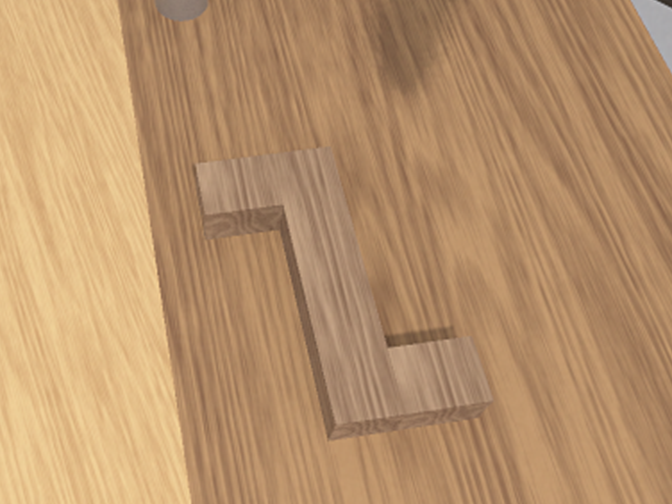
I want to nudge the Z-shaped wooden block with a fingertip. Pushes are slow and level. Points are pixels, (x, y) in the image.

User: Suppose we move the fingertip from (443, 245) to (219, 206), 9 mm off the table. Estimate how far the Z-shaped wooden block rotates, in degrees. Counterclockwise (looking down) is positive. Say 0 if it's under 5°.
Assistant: 35
